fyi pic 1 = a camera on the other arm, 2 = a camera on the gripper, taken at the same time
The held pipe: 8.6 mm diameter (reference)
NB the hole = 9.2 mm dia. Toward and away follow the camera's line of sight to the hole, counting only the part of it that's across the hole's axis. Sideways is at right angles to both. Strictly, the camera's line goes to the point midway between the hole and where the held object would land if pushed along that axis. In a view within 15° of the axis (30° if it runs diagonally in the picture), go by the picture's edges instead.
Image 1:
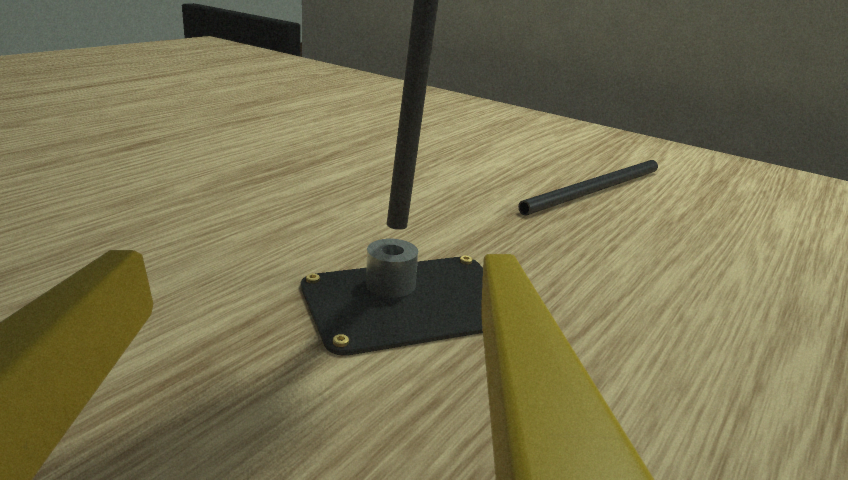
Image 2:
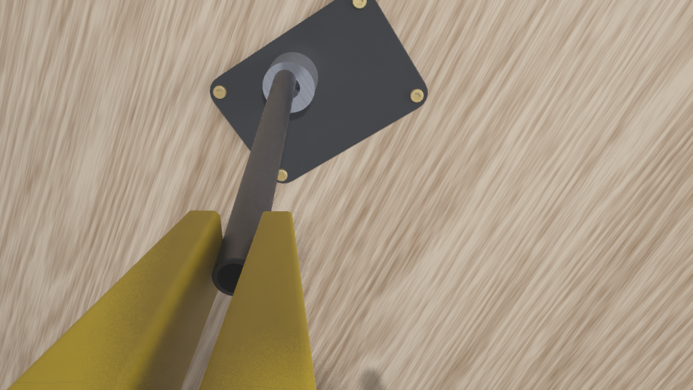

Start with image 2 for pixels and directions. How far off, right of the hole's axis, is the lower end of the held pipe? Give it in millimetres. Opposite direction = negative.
-2

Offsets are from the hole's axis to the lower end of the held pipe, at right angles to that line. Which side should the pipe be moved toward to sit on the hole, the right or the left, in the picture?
right

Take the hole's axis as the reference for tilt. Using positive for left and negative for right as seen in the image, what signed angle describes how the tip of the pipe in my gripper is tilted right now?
3°

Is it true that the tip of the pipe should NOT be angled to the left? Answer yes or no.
yes

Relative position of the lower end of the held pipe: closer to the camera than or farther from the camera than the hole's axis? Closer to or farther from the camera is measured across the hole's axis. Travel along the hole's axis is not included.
closer

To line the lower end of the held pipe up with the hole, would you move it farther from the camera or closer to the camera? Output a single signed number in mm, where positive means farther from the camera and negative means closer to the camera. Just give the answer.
+5

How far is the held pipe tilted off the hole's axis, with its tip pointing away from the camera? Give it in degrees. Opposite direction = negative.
+2
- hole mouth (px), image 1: (392, 249)
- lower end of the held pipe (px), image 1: (396, 225)
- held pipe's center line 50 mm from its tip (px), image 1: (412, 105)
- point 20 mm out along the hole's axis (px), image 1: (395, 205)
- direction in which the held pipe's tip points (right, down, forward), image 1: [-0.13, 0.89, 0.44]
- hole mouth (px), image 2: (288, 87)
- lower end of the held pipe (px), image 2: (284, 80)
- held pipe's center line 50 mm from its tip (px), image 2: (273, 124)
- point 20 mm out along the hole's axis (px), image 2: (281, 103)
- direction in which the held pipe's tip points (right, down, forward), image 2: [-0.02, -0.44, 0.90]
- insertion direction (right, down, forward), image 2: [0.04, -0.44, 0.90]
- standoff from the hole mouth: 9 mm
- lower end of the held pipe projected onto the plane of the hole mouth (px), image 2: (287, 74)
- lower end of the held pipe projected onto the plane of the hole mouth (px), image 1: (395, 244)

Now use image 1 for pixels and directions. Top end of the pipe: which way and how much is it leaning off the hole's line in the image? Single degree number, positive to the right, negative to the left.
3°

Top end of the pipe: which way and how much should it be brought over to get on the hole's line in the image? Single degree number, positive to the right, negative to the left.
-3°
